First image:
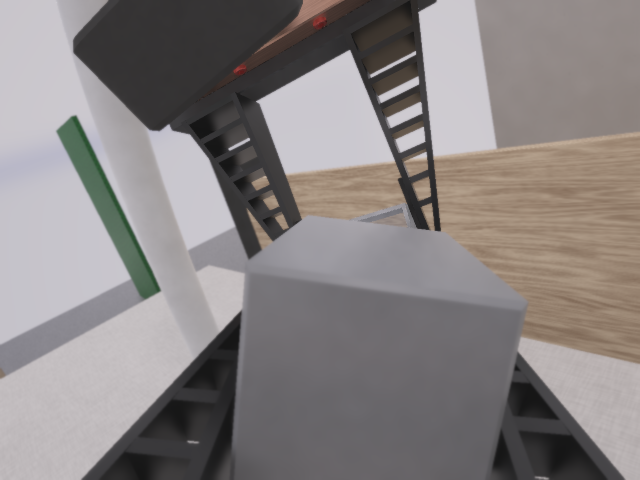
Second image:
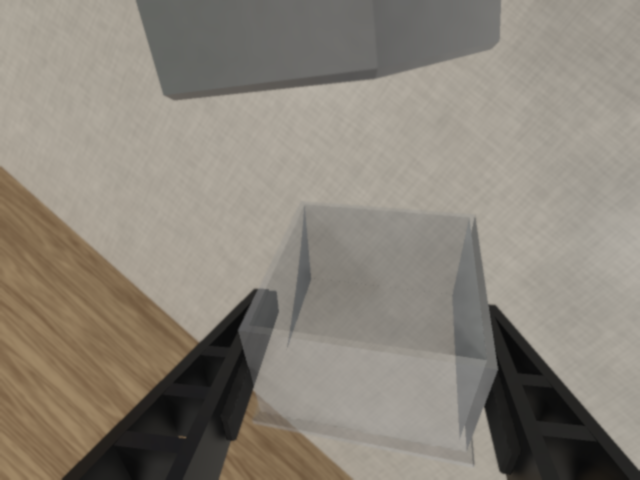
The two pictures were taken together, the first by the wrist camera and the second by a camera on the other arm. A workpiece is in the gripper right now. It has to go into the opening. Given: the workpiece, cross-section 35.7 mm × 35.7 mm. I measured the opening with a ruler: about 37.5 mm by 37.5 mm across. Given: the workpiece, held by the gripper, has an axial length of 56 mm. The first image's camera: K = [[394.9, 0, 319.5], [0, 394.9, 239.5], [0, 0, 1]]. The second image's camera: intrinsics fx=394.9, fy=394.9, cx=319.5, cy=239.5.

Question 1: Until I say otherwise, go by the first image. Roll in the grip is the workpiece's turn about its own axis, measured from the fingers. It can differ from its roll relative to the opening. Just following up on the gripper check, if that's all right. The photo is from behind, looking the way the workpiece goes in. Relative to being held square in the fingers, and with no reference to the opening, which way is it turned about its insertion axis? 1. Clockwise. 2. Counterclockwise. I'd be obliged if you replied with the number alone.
1
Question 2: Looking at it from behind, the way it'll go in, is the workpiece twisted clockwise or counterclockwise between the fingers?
clockwise
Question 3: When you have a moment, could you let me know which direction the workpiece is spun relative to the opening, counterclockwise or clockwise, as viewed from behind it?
Clockwise
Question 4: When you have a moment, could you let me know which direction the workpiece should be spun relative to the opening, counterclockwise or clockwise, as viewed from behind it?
Counterclockwise
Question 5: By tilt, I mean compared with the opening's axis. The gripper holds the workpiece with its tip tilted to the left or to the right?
The tip is tilted to the left.
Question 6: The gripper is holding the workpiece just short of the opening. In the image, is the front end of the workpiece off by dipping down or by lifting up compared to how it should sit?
up
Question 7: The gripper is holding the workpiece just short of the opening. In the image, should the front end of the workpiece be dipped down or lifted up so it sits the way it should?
down
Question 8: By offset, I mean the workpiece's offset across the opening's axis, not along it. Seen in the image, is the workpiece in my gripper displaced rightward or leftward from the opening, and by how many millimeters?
Rightward, 7.4 mm
